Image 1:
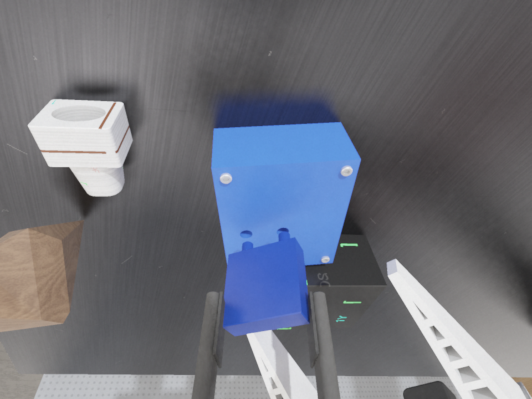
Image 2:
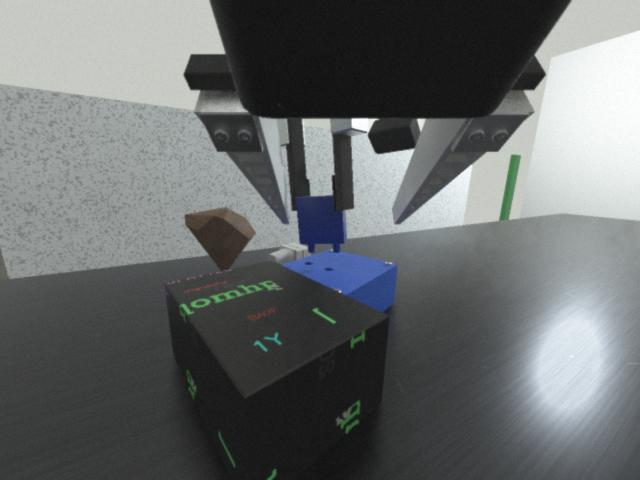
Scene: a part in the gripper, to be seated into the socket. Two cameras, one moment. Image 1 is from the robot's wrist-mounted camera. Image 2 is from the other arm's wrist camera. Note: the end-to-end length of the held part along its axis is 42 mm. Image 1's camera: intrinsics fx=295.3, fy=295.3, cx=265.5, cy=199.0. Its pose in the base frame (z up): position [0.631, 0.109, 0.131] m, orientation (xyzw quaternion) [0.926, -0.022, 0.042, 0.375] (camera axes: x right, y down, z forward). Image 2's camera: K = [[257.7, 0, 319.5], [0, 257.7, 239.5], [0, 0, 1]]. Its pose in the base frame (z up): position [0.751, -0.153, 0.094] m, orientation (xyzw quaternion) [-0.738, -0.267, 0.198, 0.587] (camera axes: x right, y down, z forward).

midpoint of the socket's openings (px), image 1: (264, 233)
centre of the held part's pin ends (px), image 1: (265, 239)
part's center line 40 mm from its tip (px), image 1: (265, 321)
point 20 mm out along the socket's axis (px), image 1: (268, 265)
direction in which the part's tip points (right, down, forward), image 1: [0.00, -0.72, 0.70]
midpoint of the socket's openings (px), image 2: (318, 266)
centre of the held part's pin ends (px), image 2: (324, 252)
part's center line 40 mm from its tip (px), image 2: (320, 198)
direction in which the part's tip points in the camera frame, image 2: [0.07, 0.98, 0.19]
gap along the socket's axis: 9 mm
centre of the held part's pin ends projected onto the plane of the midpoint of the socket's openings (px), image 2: (323, 264)
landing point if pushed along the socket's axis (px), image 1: (263, 224)
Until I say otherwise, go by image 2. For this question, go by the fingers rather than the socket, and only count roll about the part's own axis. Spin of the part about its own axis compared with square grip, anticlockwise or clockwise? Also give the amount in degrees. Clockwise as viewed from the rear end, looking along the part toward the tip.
anticlockwise, 24°
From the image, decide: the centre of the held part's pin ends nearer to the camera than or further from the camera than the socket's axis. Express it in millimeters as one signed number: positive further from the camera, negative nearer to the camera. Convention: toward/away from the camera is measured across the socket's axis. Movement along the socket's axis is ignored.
5
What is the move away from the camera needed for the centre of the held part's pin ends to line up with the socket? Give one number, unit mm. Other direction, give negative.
-5
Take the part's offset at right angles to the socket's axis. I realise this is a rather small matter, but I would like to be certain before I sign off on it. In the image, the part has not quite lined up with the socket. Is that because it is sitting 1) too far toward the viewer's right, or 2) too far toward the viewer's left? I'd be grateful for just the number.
1
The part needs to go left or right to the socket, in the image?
Left
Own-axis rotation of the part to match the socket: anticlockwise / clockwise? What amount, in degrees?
clockwise, 24°
